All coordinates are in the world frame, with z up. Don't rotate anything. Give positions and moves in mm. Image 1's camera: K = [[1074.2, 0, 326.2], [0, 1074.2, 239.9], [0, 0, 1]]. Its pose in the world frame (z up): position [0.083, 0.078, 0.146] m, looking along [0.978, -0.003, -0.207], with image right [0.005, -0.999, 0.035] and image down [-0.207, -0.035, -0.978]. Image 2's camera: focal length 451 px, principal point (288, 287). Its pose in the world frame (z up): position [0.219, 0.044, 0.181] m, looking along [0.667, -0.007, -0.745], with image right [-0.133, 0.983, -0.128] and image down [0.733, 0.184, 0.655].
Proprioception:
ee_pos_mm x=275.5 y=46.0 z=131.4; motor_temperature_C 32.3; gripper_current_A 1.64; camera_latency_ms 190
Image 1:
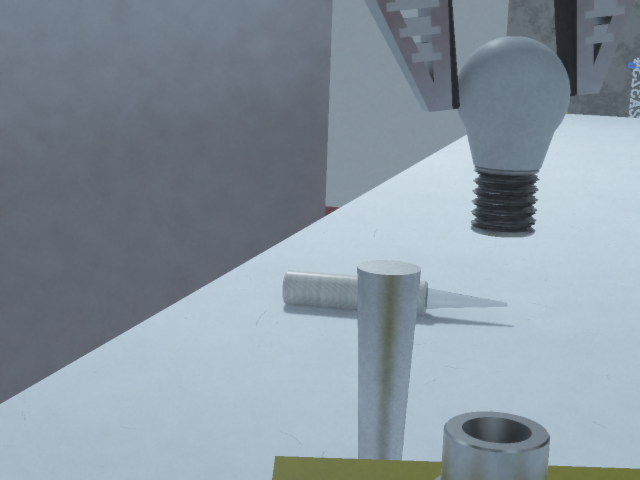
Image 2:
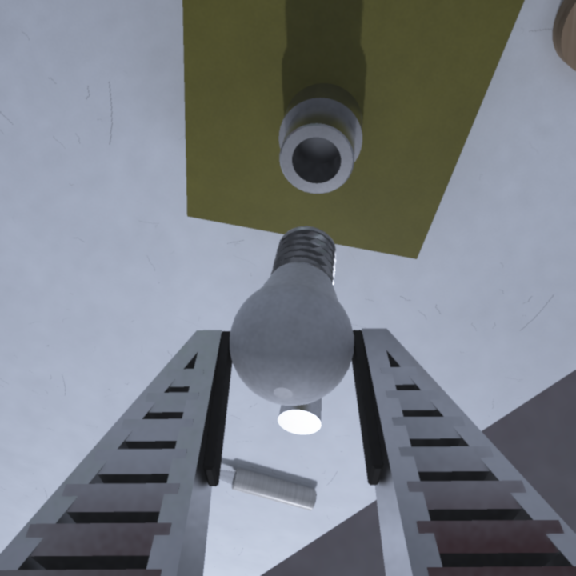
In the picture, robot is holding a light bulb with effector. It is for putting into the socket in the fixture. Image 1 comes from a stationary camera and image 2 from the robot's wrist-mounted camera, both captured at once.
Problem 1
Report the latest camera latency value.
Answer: 190 ms

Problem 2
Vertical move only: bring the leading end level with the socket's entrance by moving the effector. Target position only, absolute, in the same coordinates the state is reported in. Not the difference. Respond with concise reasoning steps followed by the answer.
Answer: Now at x=275.5 y=46.0 z=131.4
Move by x=0.0 y=0.0 z=-37.7
x: 275.5 + 0.0 = 275.5
y: 46.0 + 0.0 = 46.0
z: 131.4 - 37.7 = 93.7
So: x=275.5 y=46.0 z=93.7
